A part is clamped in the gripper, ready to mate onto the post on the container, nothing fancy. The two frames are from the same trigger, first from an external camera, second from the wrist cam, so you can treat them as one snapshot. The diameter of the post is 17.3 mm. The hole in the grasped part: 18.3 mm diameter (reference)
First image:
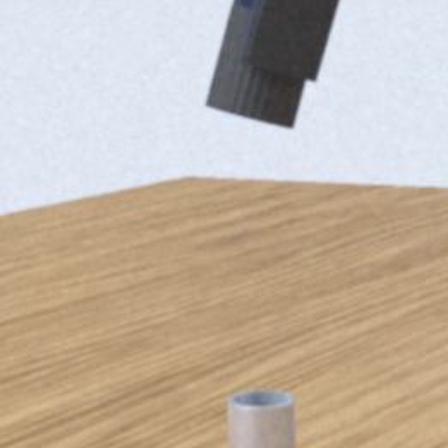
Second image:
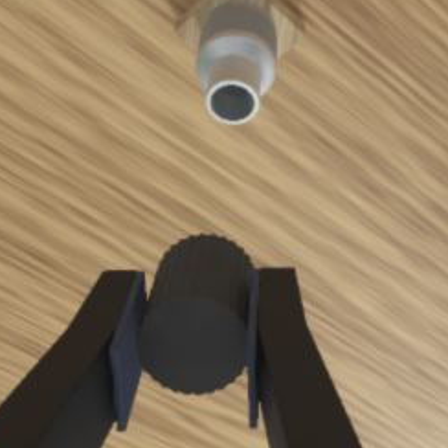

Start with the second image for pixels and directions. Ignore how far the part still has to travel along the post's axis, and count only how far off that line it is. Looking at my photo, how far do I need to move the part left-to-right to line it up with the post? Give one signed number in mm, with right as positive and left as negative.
+2 mm
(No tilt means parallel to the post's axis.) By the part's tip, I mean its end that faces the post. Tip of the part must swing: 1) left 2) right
1
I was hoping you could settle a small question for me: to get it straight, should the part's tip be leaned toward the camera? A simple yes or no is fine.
Yes
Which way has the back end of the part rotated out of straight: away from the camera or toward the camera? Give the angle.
Toward the camera, 17°
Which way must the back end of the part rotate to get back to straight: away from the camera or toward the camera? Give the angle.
Away from the camera, 17°
